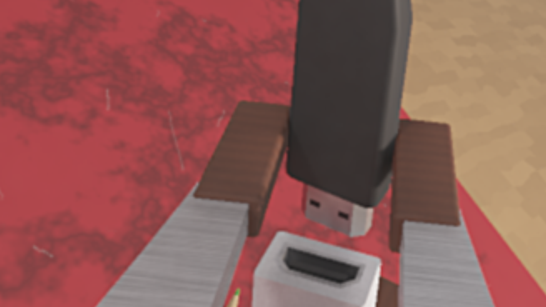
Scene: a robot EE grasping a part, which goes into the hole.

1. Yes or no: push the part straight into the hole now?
No. Twist the part 10° counterclockwise, as seen from its back end. Move the part 1.7 mm left and 5.6 mm closer to the camera. Then slide it straight in.
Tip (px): (333, 220)
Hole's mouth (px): (319, 266)
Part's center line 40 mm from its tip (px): (353, 32)
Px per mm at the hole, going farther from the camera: 4.2
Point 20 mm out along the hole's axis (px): (328, 176)
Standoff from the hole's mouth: 5.7 mm
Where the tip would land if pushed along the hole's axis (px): (330, 244)
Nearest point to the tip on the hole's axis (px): (321, 241)
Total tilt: 0°
